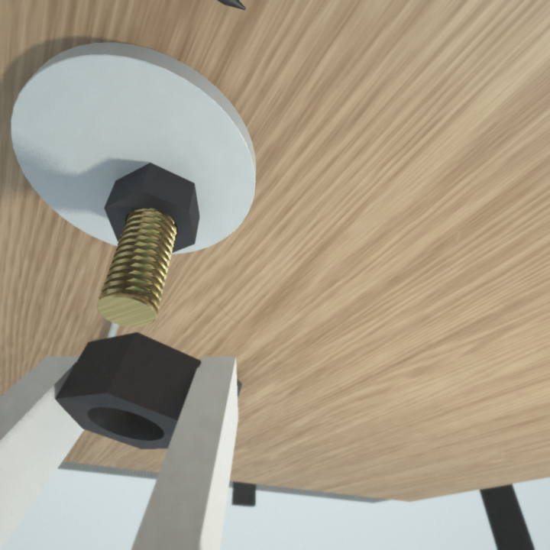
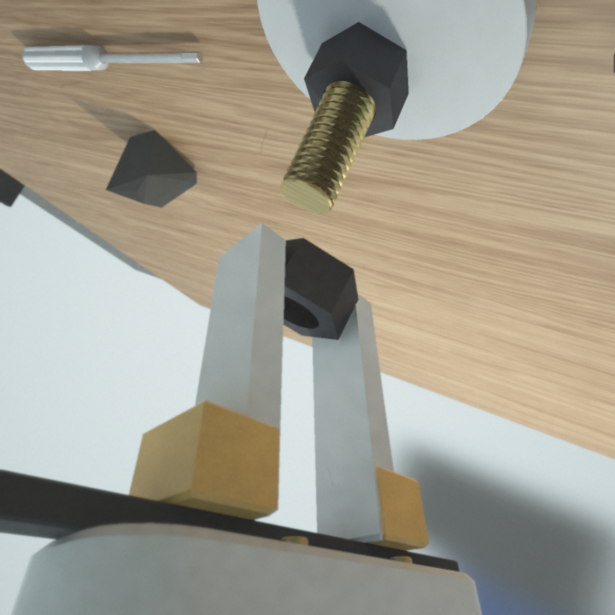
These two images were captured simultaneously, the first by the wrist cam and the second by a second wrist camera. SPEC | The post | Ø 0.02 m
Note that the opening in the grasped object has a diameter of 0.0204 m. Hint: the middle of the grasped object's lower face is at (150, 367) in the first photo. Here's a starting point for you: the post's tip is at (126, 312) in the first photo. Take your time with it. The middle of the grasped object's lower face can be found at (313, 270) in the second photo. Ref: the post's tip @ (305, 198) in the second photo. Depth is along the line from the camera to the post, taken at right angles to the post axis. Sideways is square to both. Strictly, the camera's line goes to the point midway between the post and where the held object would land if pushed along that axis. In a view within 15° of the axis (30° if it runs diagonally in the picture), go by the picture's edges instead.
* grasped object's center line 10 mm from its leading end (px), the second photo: (300, 294)
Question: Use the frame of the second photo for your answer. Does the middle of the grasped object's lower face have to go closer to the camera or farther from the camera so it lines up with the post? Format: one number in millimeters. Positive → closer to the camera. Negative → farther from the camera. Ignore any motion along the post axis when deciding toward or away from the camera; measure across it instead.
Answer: 4
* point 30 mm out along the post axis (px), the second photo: (269, 275)
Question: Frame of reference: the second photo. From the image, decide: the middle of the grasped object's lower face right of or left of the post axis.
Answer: right
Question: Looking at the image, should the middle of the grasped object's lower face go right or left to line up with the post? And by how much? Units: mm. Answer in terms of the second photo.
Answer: 13 mm left
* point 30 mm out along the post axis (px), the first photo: (100, 402)
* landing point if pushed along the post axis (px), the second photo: (336, 219)
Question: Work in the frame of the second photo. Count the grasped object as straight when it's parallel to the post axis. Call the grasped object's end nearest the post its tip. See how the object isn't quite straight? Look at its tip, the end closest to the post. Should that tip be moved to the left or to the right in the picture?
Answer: Left
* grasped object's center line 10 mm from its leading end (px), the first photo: (137, 399)
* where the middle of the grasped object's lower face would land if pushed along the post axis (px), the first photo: (164, 307)
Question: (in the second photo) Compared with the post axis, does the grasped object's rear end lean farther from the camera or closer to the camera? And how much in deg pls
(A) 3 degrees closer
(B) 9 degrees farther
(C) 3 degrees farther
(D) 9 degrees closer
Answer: D
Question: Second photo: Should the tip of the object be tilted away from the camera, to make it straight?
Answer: No
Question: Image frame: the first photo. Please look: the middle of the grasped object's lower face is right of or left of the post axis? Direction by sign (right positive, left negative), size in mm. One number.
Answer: 11
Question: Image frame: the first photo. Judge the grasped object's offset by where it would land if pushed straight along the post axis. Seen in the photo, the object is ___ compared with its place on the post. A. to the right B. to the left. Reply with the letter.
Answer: A
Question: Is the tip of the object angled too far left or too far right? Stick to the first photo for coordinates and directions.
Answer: Too far right
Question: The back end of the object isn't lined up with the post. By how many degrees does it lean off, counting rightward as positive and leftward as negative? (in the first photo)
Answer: -10°
